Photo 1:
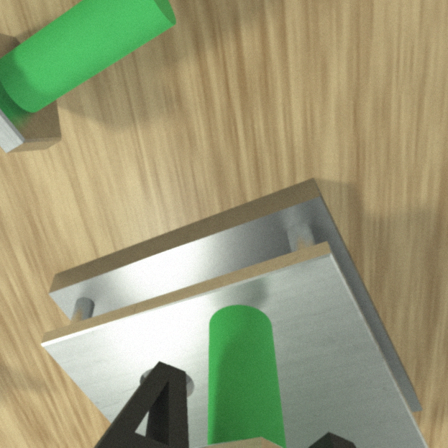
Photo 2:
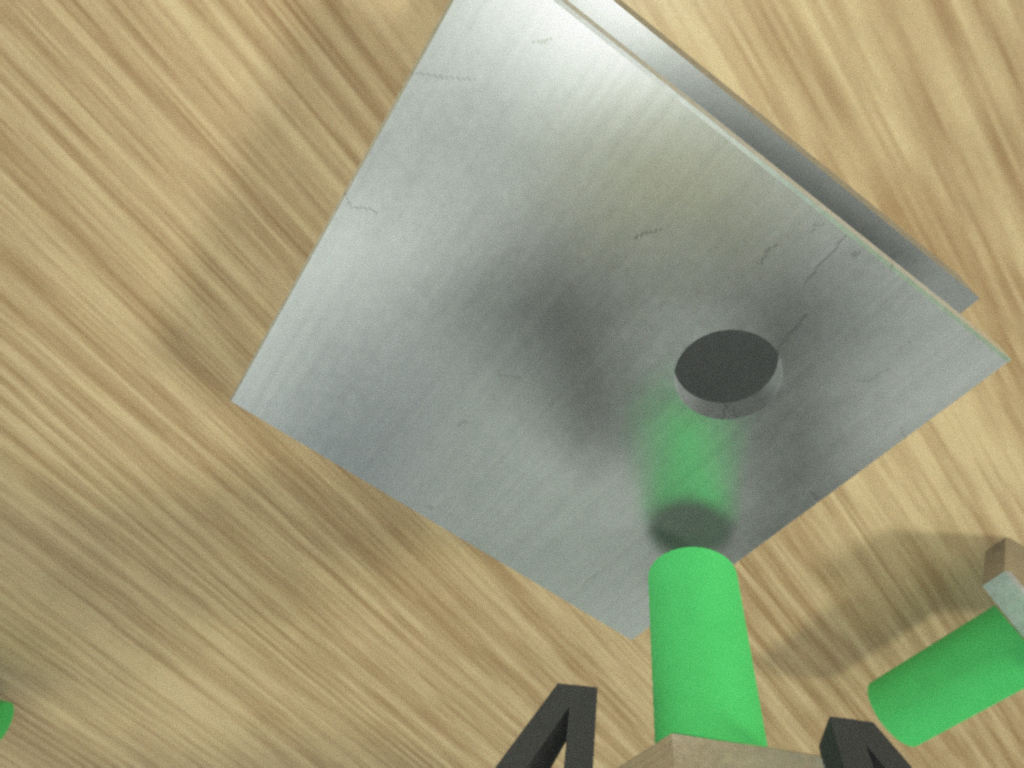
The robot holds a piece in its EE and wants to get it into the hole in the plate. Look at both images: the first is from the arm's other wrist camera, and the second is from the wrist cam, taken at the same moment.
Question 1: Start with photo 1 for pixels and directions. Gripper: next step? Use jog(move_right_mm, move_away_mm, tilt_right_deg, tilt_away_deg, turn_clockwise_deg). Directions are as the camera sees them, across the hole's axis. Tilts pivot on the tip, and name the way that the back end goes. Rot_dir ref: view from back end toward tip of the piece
jog(-15.3, 25.7, 1, 0, 0)
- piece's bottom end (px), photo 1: (240, 327)
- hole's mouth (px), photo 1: (166, 384)
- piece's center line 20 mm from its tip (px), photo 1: (245, 421)
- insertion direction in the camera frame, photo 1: [0.15, -0.52, 0.84]
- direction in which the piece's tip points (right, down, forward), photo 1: [0.17, -0.52, 0.84]
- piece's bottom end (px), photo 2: (692, 578)
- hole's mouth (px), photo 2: (727, 376)
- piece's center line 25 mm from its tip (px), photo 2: (711, 752)
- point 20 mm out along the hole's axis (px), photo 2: (747, 483)
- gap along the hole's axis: 4.9 mm
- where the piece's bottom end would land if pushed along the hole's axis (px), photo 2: (690, 553)
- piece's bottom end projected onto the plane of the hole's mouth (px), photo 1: (238, 308)
